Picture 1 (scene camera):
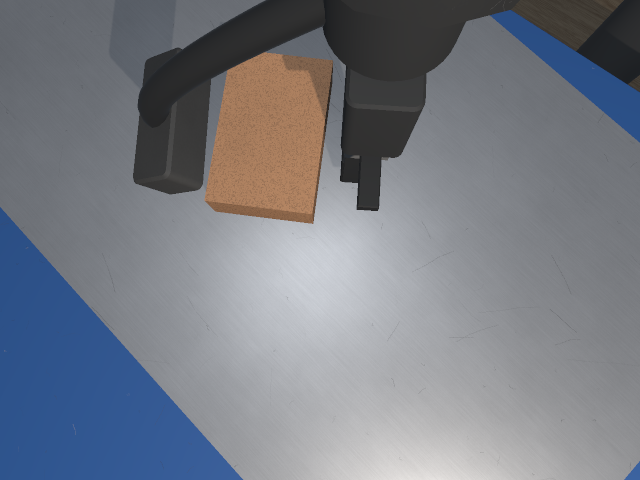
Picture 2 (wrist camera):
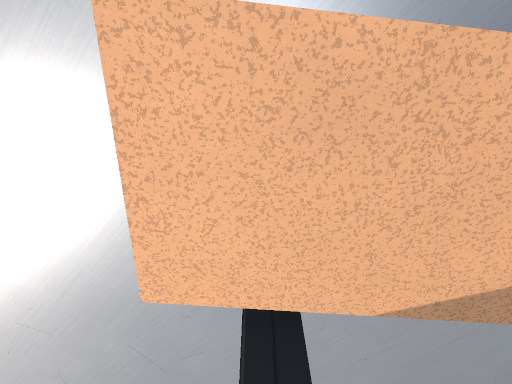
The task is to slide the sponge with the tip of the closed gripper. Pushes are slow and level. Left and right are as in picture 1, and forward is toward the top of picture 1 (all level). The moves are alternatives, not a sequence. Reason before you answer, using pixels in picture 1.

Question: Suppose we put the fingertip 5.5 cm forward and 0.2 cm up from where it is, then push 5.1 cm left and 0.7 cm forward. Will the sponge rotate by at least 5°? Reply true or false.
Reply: Center of mass: [272, 137]
Path: [356, 90] to [281, 81]
Looking along the push, its line passes 4.0 cm right of the center of mass.
Pushing on the right turns it counterclockwise.
Answer: true

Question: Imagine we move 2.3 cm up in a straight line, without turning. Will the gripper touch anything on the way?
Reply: Path of the gripper's tip: [357, 169] to [359, 157]
Height above the table: 1.2 cm to 3.6 cm
Nothing is in the way.
Answer: No
